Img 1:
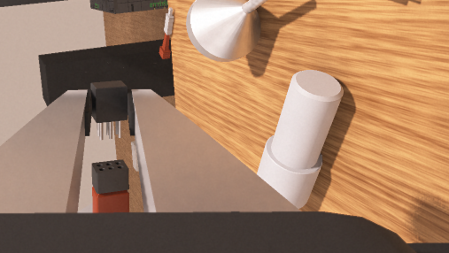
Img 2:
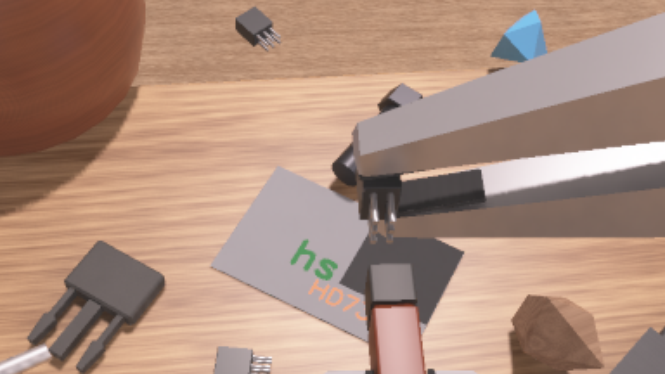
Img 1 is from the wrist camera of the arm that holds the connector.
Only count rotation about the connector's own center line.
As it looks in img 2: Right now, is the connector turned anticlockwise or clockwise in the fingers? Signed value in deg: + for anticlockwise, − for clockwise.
-14
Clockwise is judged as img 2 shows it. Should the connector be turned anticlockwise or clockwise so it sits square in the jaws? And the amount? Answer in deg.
anticlockwise, 14°
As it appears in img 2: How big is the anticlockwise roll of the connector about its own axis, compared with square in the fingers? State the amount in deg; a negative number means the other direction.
-14
